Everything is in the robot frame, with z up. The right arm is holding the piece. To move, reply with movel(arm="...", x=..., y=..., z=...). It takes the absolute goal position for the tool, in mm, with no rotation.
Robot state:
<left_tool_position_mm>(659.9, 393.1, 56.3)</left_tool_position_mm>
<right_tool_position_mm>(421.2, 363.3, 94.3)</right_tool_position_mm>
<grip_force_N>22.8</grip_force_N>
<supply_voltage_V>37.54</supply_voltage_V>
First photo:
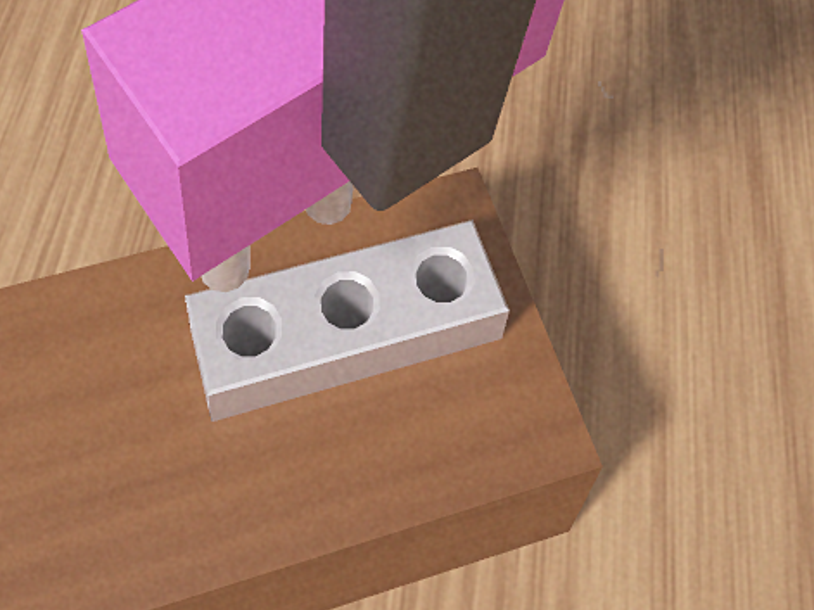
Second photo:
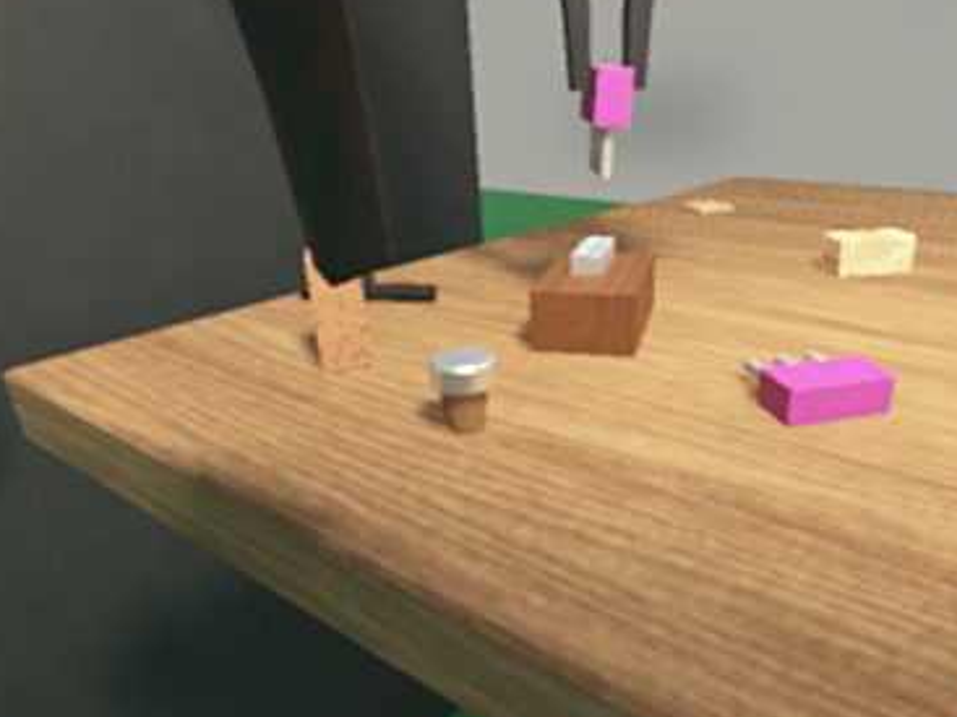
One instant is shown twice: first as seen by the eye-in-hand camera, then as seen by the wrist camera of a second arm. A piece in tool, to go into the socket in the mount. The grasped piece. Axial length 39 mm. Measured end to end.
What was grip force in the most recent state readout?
22.8 N
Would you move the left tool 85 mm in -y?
movel(arm="left", x=659.9, y=308.1, z=56.3)
